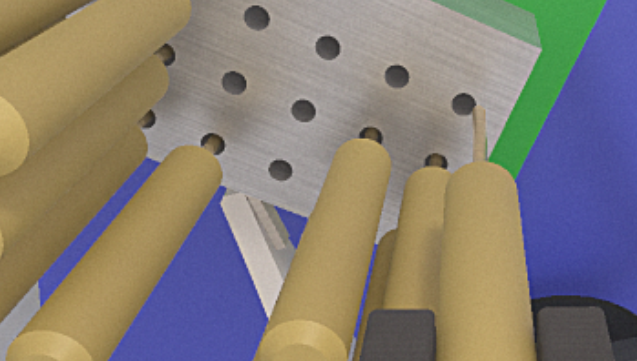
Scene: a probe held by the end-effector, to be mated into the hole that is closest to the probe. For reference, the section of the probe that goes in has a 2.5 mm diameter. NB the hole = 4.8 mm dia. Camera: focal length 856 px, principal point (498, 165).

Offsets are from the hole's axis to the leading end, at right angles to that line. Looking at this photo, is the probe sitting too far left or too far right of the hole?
It's sitting too far right.
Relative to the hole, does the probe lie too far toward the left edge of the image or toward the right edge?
It lies too far toward the right edge.
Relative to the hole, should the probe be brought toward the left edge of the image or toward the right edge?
It should be brought toward the left edge.
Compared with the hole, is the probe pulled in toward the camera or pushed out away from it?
Pulled in
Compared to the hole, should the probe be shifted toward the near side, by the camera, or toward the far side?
Toward the far side, 2.0 mm.
